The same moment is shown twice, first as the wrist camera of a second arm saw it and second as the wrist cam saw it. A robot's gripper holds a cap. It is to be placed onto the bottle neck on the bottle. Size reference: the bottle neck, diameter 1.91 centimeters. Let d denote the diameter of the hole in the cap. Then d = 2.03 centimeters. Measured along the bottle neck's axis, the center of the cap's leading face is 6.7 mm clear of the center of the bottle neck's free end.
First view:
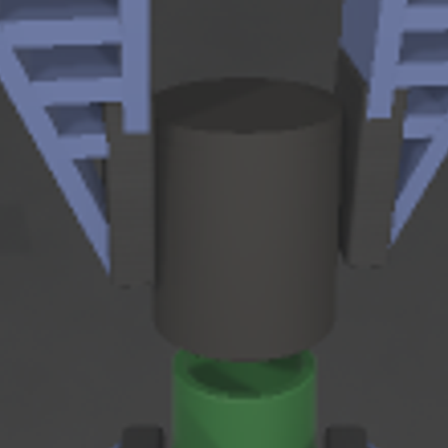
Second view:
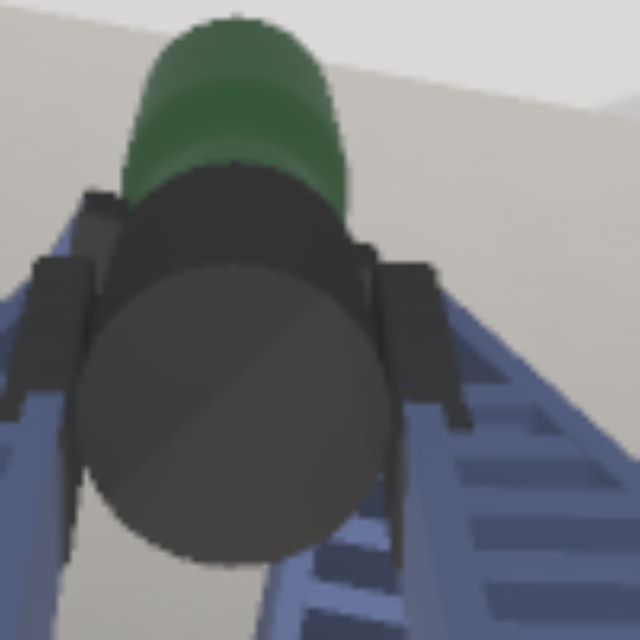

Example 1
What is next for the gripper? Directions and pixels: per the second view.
It's lined up and straight, so slide it straight on.
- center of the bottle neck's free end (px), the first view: (244,361)
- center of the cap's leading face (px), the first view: (244,316)
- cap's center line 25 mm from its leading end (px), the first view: (244,133)
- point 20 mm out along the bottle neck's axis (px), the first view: (244,221)
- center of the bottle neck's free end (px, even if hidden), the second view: (234,261)
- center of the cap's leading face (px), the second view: (234,285)
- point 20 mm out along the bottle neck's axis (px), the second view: (233,339)
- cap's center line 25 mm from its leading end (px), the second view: (232,396)
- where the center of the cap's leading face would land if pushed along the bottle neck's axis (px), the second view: (234,261)
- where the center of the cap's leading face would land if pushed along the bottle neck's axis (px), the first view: (244,361)
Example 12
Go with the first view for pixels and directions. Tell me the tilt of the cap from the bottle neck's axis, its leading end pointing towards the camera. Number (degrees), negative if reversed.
0
